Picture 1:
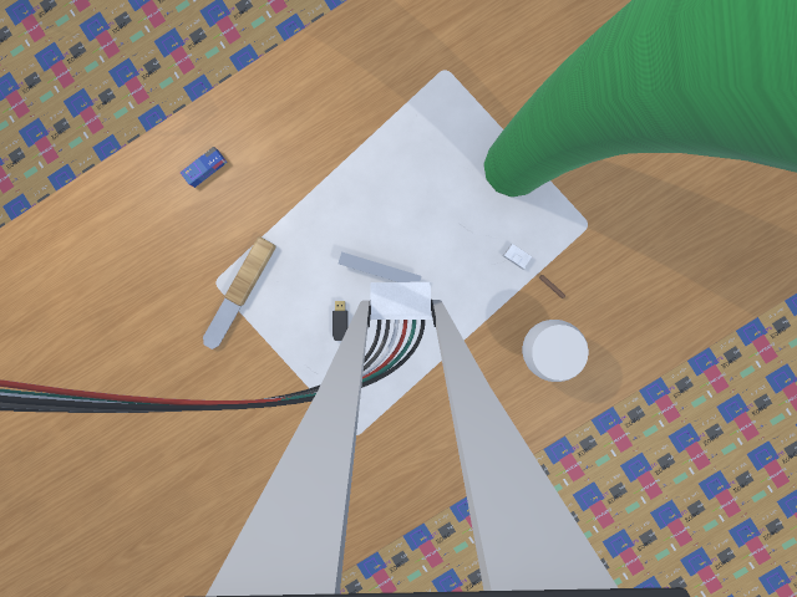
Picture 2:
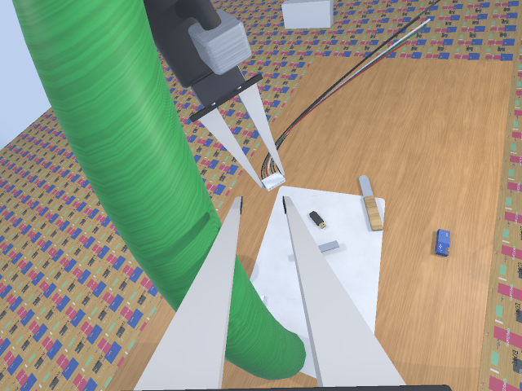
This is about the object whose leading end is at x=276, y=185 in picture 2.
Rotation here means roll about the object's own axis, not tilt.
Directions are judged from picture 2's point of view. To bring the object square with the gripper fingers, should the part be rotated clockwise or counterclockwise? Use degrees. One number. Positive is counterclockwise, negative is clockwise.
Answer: 6
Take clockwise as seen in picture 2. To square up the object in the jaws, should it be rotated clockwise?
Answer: No
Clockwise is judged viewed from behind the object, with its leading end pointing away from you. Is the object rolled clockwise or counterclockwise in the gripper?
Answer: Counterclockwise
